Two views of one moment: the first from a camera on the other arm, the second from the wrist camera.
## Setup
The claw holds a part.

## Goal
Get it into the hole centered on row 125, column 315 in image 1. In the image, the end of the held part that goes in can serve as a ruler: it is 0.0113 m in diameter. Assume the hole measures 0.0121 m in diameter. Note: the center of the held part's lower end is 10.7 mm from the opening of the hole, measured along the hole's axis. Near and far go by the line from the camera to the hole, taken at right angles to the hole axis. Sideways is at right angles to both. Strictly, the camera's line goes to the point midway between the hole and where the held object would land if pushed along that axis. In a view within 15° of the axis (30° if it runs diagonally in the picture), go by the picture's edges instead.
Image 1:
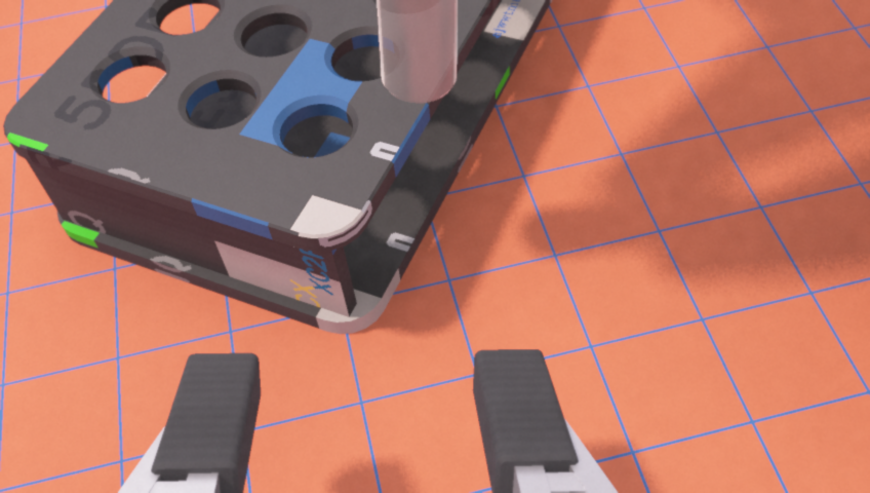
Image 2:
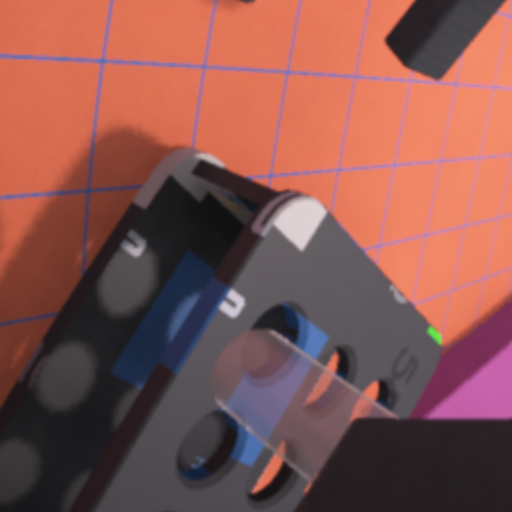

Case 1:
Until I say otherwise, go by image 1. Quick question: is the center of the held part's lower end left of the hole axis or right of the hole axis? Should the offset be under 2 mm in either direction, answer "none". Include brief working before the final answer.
Tip at (419, 81), hole at (315, 125)
Gap along the axis ≈ 10.7 mm
Pushed straight in, it lands at (424, 130)
Its miss has a component of 106.7 px right
Scale that way ≈ 6.22 px/mm
Offset = 106.7 / 6.22 = 17.2 mm
Answer: Right

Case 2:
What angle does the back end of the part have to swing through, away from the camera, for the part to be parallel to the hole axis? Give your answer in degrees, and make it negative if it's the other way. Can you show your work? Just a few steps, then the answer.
If it were straight, the part would be seen about 47° from end-on
It's seen about 51° from end-on
Its back end leans 51 - 47 = 4° away from the camera, so its tip points toward the camera
Answer: -4

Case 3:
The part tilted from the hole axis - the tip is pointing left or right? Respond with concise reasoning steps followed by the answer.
Tip at (419, 81)
10 mm back along its center line: (417, 25)
If it were straight, that would be at (413, 29)
The difference has a component of 5.2 px right
At about 7.01 px/mm, that's 5.2 / 7.01 = 0.7 mm
Its back end leans asin(0.7 / 10) = 4° that way, so its tip points left
Answer: Left

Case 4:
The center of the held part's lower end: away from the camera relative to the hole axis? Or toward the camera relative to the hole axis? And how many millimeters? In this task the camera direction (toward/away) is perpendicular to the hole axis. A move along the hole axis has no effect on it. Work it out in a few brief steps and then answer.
Image 1: tip at (419, 81), hole at (315, 125)
Image 2: tip at (245, 367), hole at (276, 345)
Let g be the gap along the axis, d the offset away from image 1's camera, and s the offset to the right in image 1
s ≈ 17.2 mm
In image 1 it looks 3.0 mm out along the axis: 0.71 g + 0.7 d - 0.05 s = 3.0
In image 2 it looks 4.2 mm across the axis (down is positive): 0.86 d + 0.5 s = 4.2
Solving: g = 10.5 mm, d = -5.1 mm
Answer: Toward, 5.1 mm

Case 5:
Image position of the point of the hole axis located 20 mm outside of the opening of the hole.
(292, 29)

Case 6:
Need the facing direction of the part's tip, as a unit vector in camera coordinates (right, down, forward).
[0.00, 0.66, 0.75]

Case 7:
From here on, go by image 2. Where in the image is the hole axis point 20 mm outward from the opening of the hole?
(382, 404)

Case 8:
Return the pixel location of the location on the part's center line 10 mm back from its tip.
(300, 410)

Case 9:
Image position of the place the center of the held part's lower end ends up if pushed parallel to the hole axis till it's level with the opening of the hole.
(190, 331)

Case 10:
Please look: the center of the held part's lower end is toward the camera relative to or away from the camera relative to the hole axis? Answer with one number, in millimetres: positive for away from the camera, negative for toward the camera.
-17.3
